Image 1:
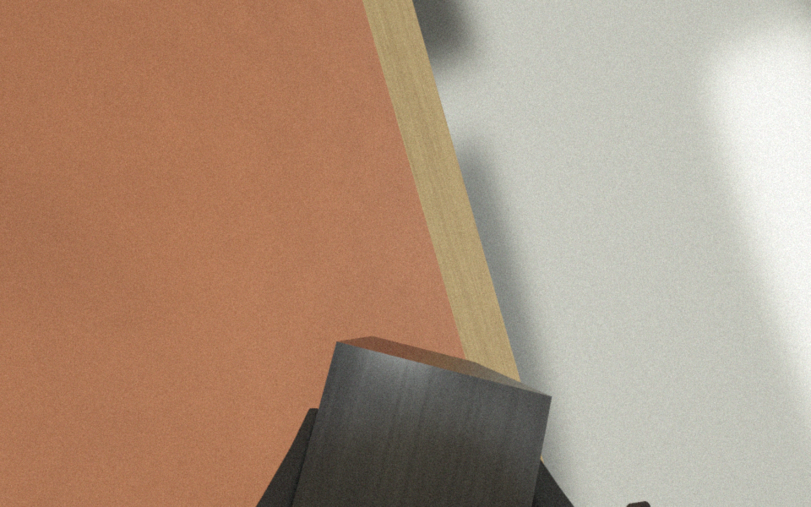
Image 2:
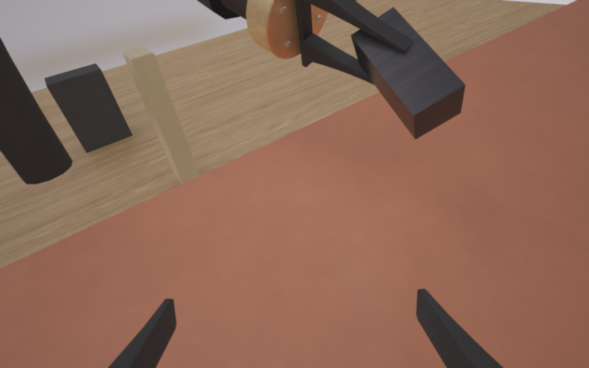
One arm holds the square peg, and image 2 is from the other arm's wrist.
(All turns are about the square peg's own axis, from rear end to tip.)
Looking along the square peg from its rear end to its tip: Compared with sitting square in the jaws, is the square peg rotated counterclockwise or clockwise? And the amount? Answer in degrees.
clockwise, 16°
